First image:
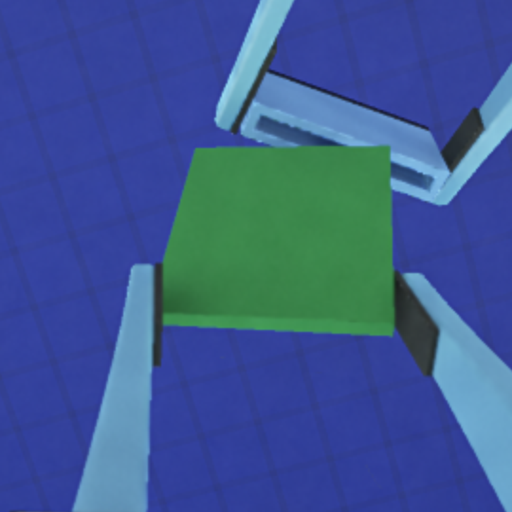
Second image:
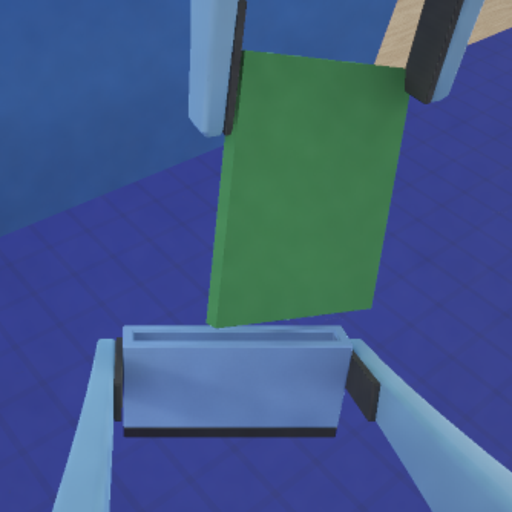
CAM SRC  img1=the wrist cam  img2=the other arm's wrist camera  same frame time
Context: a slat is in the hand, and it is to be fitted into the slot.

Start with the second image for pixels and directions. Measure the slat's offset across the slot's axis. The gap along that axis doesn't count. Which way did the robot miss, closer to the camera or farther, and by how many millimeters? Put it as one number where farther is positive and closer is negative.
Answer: +7.2 mm

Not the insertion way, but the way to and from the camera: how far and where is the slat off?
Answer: 7.2 mm too far from the camera

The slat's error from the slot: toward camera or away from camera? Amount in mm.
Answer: Away from camera, 7.2 mm.

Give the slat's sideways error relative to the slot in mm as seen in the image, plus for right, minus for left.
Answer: +15.1 mm

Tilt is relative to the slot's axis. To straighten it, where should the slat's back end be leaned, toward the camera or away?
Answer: It should be leaned toward the camera.

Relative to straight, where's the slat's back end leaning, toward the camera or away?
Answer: It's leaning away from the camera.
